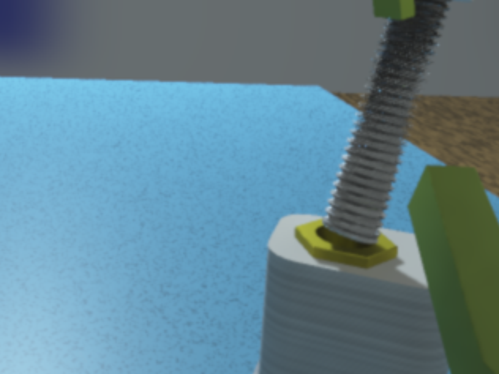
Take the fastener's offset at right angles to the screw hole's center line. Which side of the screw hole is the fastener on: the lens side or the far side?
the lens side

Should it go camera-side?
No.

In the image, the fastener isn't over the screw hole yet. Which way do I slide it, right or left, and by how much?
Left, 1.1 mm

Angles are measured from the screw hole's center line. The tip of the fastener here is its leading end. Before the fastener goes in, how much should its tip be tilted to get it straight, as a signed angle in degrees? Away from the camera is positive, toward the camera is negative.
+10°

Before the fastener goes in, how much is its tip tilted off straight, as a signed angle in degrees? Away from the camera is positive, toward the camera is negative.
-10°

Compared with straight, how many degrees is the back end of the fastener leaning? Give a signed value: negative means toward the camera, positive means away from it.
+10°

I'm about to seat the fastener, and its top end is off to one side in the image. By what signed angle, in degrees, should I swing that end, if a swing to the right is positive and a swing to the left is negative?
-11°

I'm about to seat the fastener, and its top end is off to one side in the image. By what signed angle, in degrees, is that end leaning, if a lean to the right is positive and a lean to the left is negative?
11°

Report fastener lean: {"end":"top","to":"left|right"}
{"end":"top","to":"right"}
